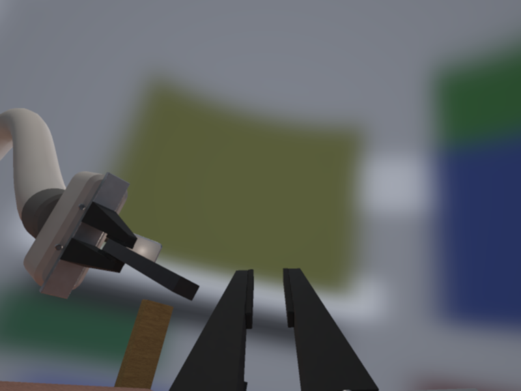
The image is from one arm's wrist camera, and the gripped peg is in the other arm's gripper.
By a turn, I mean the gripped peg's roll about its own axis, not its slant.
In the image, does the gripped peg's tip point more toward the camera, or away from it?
toward
